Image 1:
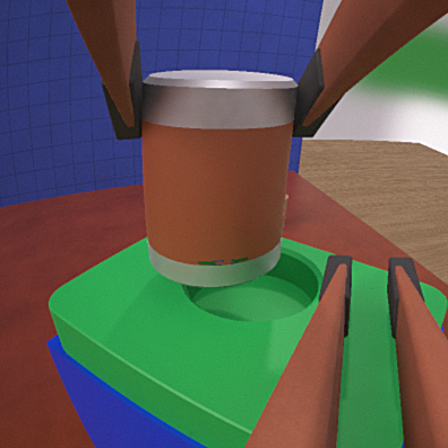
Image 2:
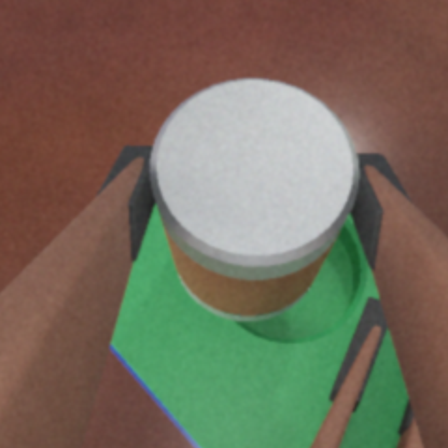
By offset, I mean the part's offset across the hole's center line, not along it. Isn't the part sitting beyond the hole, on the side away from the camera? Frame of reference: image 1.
No

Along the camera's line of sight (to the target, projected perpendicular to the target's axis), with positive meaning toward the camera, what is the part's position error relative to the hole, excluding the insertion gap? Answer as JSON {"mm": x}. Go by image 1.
{"mm": 1.3}

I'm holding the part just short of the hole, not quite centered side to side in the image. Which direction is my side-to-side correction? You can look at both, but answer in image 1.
Rightward.

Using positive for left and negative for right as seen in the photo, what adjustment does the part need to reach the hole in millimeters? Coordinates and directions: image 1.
-15.6 mm

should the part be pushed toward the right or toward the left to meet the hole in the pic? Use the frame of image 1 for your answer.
toward the right
